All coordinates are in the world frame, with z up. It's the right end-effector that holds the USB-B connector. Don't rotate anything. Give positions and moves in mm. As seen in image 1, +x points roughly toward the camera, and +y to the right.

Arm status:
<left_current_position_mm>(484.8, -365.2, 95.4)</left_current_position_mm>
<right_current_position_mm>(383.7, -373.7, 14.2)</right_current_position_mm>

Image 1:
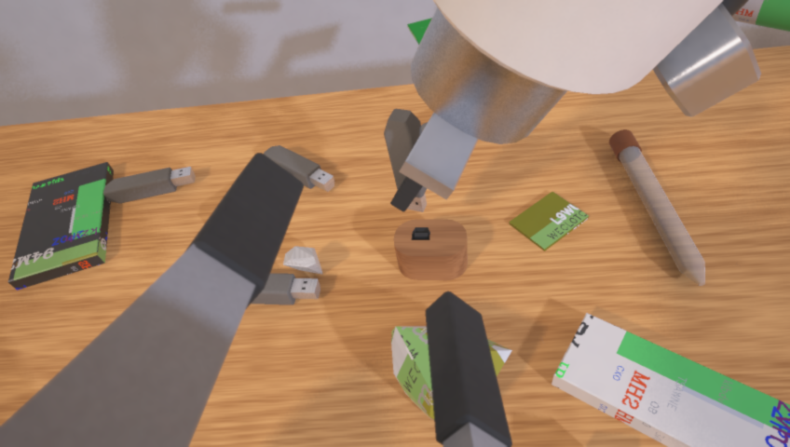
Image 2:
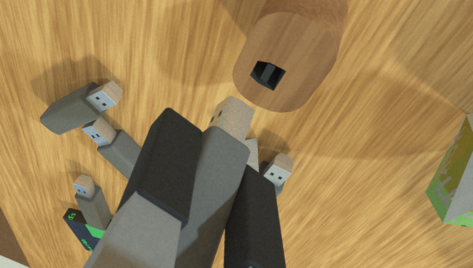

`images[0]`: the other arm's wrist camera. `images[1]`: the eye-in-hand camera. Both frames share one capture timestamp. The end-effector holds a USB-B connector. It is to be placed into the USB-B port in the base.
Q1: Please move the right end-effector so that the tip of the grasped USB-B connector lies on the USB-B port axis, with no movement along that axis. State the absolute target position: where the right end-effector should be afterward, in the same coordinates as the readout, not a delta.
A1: (387.8, -373.2, 14.2)
